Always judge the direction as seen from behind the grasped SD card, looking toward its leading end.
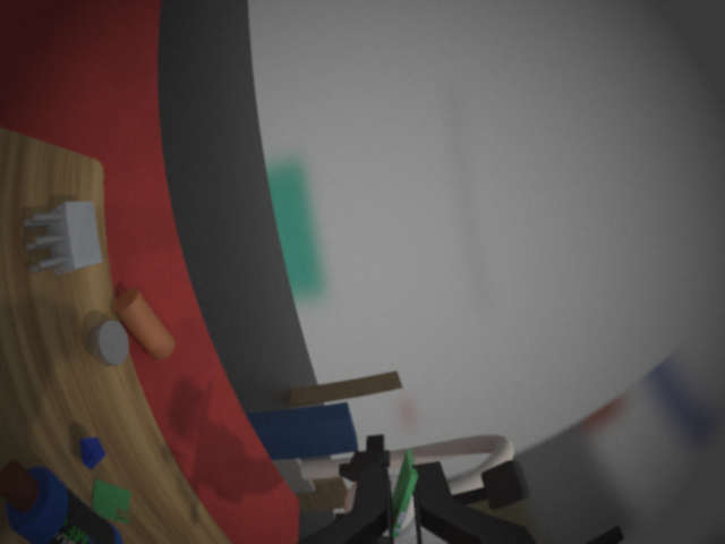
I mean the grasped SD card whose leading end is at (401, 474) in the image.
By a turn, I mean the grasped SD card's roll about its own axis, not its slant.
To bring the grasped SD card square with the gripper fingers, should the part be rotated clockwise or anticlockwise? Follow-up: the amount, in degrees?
18° anticlockwise
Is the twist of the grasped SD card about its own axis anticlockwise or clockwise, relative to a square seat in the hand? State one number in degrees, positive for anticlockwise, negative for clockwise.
-18
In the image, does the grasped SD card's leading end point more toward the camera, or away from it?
Away
